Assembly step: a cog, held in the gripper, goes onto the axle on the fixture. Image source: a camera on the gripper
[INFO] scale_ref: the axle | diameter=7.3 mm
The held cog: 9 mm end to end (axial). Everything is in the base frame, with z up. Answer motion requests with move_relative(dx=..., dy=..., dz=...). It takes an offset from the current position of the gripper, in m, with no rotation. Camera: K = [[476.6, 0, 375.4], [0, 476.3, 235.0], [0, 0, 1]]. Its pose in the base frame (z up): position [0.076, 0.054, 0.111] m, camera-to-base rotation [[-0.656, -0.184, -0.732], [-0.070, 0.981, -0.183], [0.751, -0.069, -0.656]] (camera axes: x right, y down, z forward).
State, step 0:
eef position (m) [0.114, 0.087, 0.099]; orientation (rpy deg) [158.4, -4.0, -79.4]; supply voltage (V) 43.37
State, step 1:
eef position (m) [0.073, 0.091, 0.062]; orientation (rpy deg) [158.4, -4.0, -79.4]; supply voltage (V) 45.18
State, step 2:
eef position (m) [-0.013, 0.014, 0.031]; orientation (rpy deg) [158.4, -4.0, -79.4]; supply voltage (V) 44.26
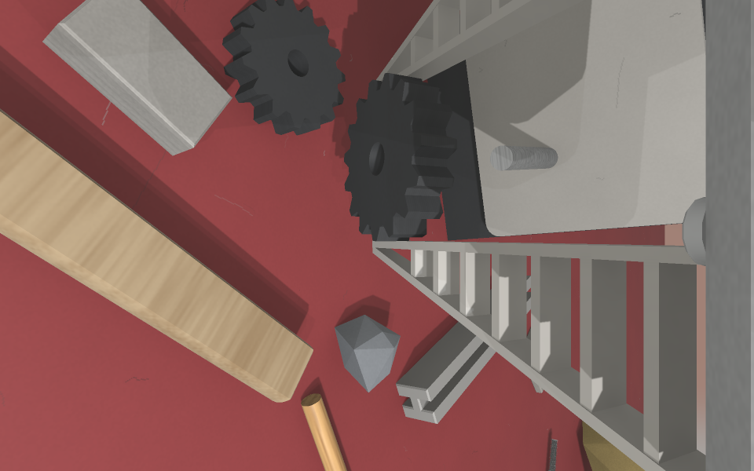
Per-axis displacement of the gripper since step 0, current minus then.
[-0.127, -0.073, -0.068]
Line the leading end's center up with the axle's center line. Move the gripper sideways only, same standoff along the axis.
move_relative(dx=0.000, dy=0.000, dz=0.004)
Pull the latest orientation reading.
[158.4, -4.0, -79.4]
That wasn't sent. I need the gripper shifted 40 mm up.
move_relative(dx=0.000, dy=0.000, dz=0.040)
